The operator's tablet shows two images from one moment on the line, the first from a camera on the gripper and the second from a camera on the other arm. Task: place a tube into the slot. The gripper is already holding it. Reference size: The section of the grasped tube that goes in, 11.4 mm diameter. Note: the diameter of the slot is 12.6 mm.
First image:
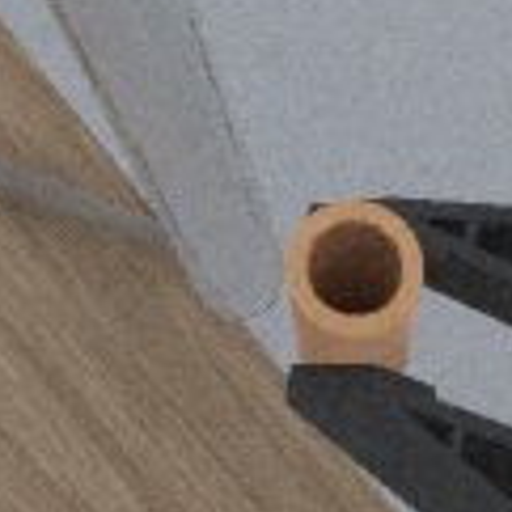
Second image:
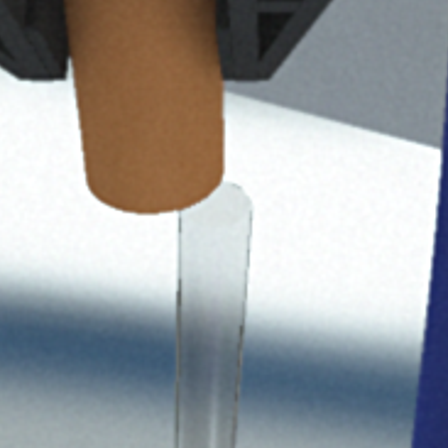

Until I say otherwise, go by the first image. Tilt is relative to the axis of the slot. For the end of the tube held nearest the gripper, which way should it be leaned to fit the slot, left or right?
right
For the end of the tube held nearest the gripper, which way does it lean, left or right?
left
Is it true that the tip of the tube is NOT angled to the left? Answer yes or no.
yes
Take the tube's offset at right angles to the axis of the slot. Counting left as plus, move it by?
-14.1 mm
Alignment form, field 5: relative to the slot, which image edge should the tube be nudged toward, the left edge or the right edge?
Right edge
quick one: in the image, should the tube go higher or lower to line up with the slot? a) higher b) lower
a
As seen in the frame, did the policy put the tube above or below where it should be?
Below
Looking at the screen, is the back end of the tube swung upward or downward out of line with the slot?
upward
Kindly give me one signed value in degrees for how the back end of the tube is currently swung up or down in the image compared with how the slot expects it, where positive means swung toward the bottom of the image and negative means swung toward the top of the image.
-4°
